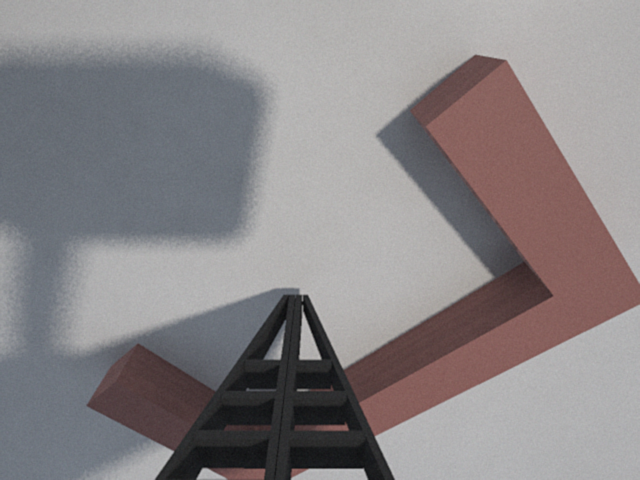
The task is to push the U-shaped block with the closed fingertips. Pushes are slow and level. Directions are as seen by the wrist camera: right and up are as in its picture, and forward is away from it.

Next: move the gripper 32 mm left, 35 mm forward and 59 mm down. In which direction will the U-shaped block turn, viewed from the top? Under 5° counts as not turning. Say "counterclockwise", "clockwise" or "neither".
counterclockwise

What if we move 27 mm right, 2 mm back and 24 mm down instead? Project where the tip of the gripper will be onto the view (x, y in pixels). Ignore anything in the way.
[399, 394]
